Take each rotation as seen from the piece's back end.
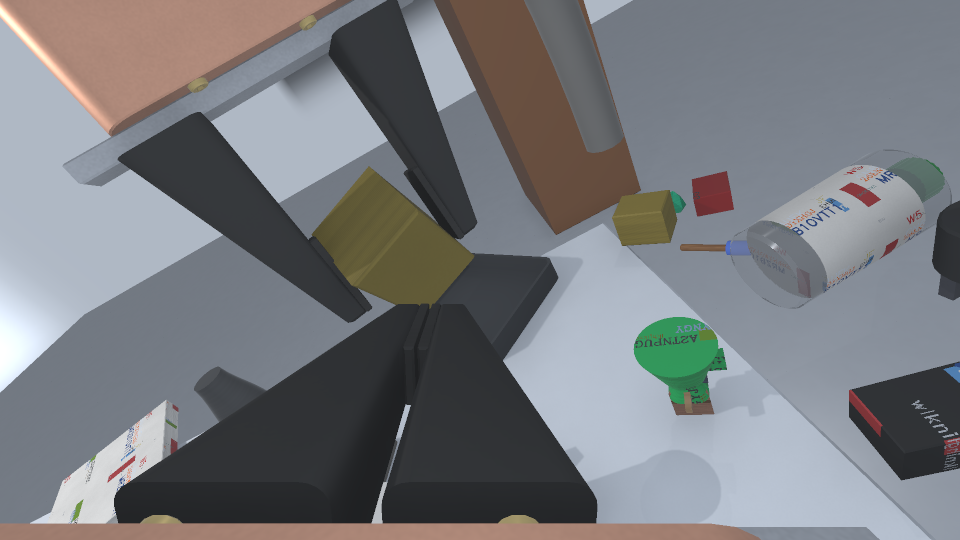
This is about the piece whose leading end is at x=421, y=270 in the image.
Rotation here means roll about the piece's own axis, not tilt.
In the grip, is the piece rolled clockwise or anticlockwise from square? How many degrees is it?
clockwise, 18 degrees
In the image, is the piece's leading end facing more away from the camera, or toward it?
toward
